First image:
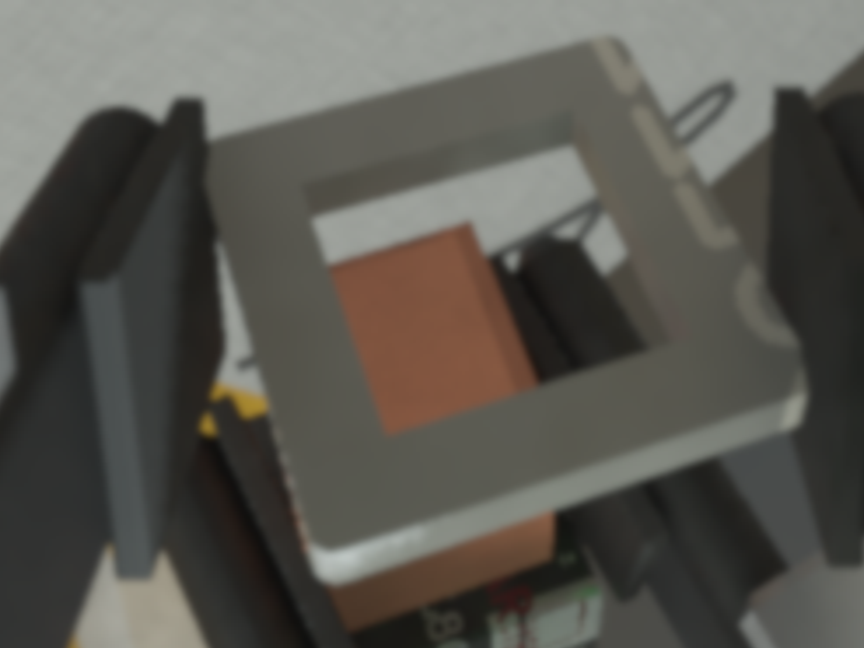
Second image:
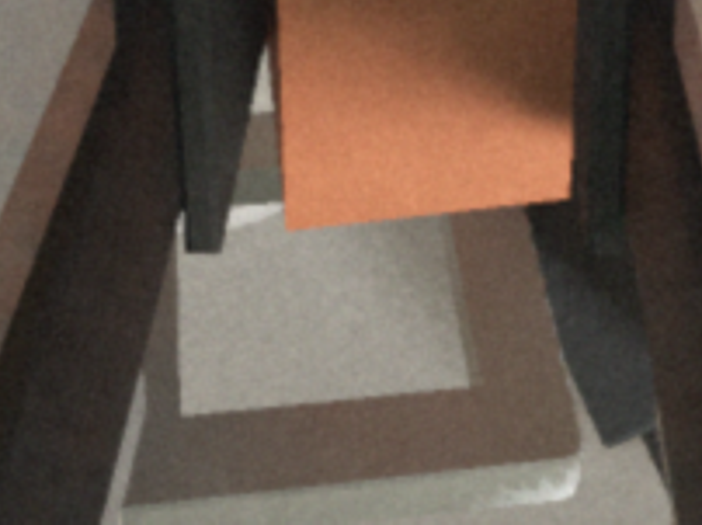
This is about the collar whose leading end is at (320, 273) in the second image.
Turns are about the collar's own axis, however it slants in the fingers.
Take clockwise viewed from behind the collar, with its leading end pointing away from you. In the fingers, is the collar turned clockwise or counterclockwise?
counterclockwise
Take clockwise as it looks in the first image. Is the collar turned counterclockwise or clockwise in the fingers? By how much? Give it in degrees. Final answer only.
counterclockwise, 20 deg
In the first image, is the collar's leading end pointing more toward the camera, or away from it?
away
